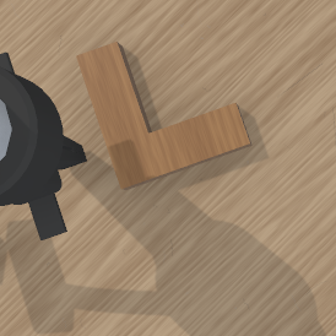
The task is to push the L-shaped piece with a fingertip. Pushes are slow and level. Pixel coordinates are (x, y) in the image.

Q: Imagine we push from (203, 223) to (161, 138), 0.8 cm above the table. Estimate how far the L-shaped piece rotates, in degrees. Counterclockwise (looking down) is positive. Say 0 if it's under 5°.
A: 0
